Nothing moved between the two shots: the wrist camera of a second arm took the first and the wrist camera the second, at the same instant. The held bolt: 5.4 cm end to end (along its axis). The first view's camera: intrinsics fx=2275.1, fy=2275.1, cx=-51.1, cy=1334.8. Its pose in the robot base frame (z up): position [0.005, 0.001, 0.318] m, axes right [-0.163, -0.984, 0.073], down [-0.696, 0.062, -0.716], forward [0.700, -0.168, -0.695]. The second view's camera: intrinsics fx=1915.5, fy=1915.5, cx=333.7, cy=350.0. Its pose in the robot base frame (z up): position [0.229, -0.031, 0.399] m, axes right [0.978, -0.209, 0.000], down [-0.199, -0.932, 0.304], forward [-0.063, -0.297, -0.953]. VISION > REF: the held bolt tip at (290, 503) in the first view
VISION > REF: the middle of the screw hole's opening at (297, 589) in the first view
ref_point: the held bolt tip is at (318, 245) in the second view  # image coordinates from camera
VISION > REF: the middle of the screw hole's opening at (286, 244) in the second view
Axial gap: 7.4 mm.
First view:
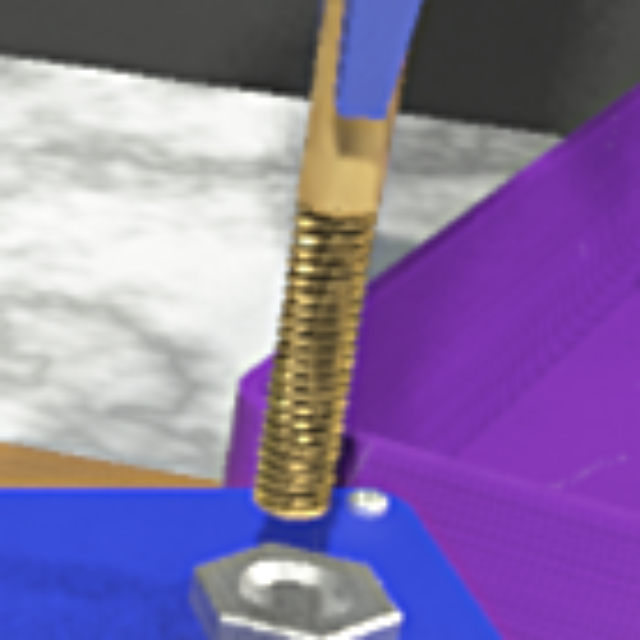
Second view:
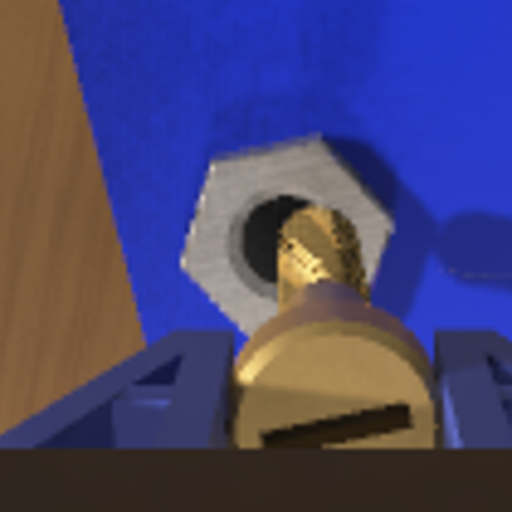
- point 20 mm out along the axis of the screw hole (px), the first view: (334, 392)
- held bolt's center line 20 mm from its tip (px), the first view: (323, 295)
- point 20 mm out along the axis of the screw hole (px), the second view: (281, 300)
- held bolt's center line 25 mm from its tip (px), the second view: (325, 315)
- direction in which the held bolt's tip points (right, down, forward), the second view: [-0.03, -0.29, 0.96]
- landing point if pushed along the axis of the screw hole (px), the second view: (318, 226)
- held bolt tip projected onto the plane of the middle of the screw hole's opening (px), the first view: (277, 573)
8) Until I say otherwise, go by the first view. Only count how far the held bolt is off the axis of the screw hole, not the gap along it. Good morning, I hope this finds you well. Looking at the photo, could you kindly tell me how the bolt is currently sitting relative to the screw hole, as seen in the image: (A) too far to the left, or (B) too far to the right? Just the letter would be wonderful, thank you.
A
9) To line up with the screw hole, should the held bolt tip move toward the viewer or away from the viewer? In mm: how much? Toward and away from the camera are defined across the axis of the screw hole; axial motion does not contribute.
2.9 mm toward
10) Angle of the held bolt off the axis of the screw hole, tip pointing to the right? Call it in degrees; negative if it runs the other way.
1.3
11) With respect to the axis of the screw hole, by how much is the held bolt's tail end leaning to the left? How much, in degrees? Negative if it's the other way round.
1.3
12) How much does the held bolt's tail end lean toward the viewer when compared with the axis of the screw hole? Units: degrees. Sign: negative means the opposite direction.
-1.6
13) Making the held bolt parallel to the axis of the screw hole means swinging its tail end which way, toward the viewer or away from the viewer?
toward
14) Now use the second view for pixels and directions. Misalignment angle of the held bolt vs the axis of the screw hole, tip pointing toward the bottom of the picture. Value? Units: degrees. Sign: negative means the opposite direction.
1.1
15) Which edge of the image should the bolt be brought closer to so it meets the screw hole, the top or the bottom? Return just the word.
bottom
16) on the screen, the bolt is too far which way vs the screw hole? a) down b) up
b
